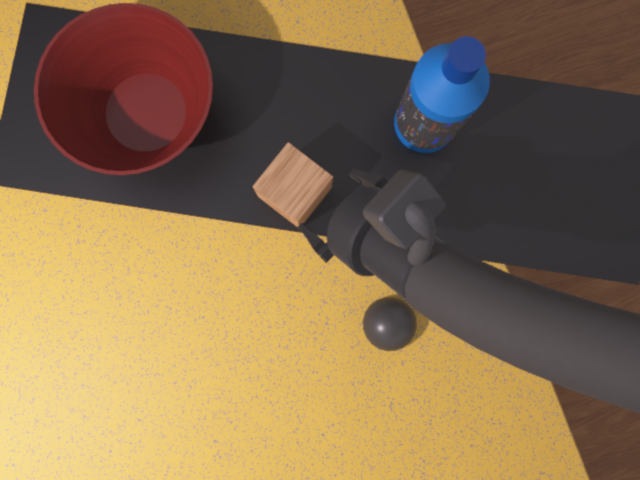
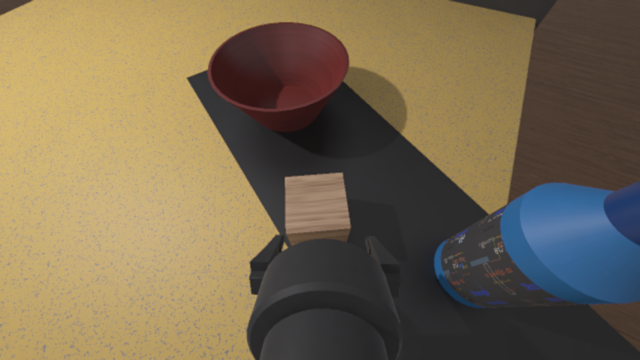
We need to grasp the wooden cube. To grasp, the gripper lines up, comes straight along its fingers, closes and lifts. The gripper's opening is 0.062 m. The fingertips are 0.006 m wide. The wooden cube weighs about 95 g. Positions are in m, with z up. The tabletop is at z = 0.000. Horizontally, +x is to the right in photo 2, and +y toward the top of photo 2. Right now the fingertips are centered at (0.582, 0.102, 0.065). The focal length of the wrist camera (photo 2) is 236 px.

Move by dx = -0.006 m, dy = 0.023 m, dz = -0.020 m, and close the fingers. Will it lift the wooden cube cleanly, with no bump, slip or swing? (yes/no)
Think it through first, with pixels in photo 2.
Open fingertips: (283, 218) and (353, 219)
Their height above the table: 0.045 m
Way in: clear.
The fingers overlap it by 0.018 m from their tips.
Width at the pads: 0.054 m
Once gripped, the pads press on it head-on.
Weight: about 95 g
Center of mass: (316, 212)
The pads can hold that.
Answer: yes
